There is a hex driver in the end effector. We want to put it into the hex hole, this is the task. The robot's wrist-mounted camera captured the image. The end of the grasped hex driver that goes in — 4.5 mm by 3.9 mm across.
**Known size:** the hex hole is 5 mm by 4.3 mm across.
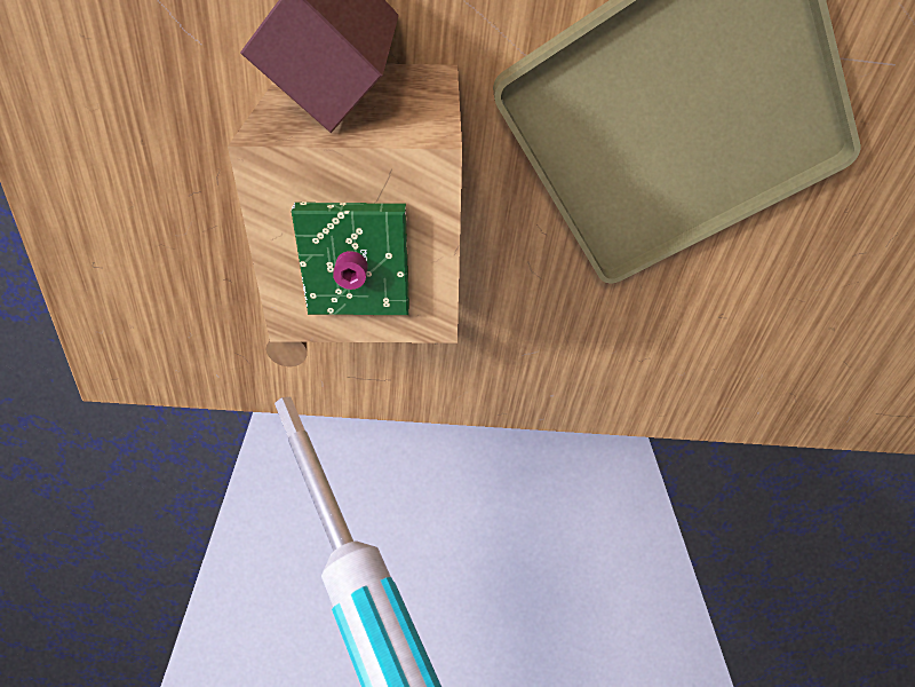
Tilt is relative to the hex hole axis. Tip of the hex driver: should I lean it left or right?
Right.

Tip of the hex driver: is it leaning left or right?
Left.

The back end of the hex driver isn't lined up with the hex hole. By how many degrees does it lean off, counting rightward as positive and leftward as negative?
+31.1°

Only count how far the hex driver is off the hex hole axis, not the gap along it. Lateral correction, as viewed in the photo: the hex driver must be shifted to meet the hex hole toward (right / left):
Right

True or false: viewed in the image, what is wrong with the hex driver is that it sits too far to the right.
False

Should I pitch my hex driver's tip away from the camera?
Yes.

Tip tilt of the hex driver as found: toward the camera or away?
As found, the tip is tilted 8.0° toward the camera.
